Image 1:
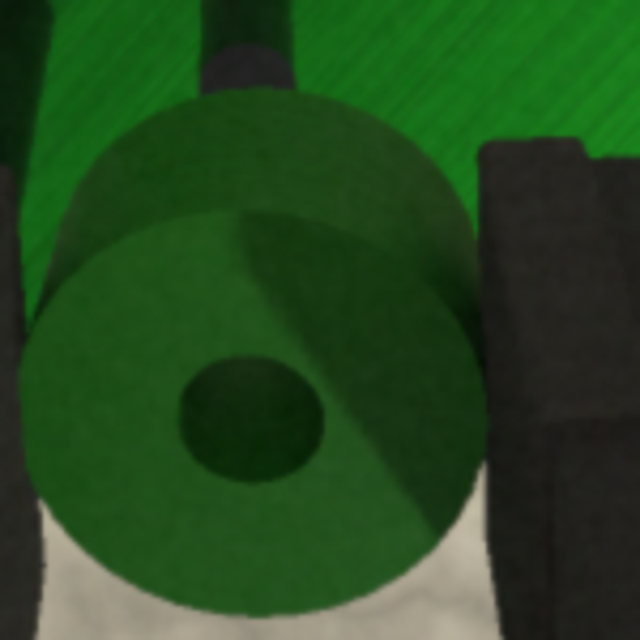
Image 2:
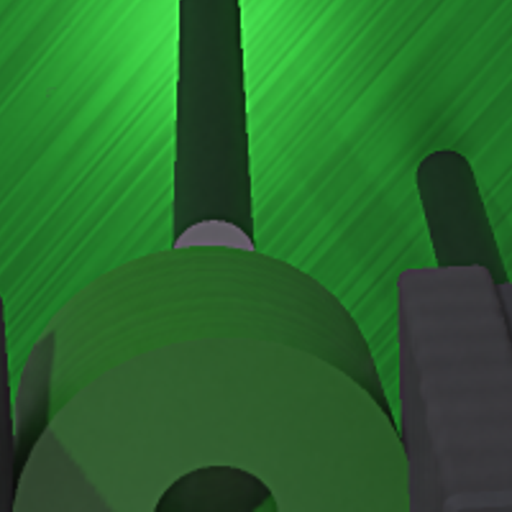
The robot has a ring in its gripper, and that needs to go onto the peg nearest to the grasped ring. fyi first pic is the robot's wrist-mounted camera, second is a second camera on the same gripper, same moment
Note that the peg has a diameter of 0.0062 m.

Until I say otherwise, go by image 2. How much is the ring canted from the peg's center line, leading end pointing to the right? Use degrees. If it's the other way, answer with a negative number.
-4.6

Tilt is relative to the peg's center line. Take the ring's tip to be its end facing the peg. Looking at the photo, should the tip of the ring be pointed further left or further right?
It should be pointed further right.

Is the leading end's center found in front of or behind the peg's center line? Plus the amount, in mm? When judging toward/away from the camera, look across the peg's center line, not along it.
0.1 mm behind
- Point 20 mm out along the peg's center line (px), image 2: (215, 397)
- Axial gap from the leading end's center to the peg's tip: 21.9 mm
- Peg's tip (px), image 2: (213, 259)
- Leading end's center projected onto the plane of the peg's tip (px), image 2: (198, 260)
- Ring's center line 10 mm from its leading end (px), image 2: (211, 500)

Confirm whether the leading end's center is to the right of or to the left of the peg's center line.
Left

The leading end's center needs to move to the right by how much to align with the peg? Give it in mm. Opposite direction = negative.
1.1
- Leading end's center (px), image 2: (198, 413)
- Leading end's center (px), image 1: (268, 278)
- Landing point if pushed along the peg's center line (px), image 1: (264, 87)
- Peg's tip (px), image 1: (247, 88)
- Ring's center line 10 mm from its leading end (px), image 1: (254, 390)

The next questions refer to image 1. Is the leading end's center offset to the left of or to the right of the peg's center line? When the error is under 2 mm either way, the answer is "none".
none

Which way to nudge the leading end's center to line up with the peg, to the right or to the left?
Left
